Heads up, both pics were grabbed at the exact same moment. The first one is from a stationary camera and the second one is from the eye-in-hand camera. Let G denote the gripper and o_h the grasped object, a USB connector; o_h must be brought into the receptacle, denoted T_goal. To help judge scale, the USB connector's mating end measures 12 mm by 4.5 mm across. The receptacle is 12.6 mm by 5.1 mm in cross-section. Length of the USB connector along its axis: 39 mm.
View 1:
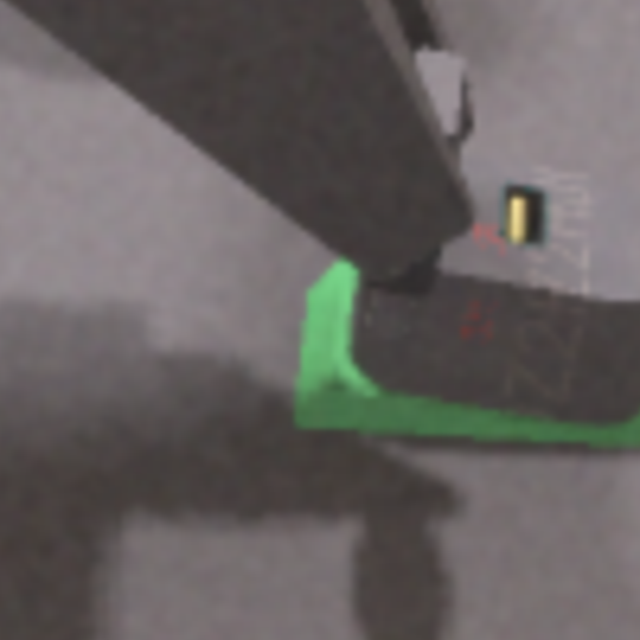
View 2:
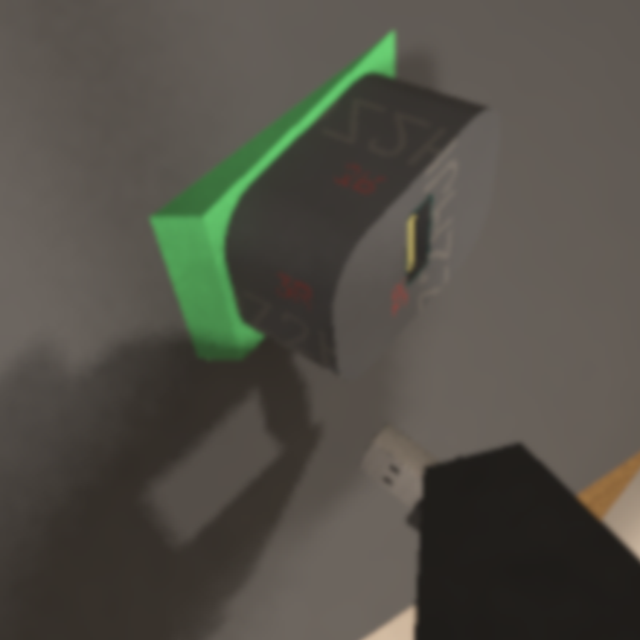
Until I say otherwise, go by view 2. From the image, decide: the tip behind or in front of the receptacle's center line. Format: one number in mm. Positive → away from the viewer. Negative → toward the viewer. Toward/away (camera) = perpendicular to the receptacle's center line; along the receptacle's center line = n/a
15
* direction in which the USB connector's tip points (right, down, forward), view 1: [-0.15, 0.77, 0.62]
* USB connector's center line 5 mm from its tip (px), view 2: (395, 463)
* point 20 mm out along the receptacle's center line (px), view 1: (552, 85)
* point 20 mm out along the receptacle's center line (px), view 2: (547, 296)
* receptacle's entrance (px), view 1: (524, 215)
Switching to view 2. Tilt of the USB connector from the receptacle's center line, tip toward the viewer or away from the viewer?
toward
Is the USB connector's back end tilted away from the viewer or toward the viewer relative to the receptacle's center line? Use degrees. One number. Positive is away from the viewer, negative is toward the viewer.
13
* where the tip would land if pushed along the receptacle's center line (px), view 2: (355, 435)
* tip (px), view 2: (372, 445)
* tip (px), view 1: (389, 300)
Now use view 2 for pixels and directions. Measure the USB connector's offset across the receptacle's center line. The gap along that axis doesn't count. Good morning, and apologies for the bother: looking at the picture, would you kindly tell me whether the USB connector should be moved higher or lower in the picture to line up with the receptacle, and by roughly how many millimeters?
Higher, by 30 mm
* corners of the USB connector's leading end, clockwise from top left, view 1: (376, 259), (411, 265), (402, 342), (366, 336)
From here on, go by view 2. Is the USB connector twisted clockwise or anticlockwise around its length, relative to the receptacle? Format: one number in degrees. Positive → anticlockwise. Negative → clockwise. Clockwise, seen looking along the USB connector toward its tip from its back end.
0
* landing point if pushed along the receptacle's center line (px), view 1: (384, 324)
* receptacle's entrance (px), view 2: (418, 242)
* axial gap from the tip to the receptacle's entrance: 4 mm
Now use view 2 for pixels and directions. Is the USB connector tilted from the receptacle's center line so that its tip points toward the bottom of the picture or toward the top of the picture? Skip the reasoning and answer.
up
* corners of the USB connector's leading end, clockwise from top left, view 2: (388, 421), (373, 449), (357, 467), (371, 440)
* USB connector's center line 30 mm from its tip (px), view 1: (424, 140)
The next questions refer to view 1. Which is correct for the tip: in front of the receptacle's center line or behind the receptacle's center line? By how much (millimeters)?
in front, 30 mm
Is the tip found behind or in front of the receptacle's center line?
in front
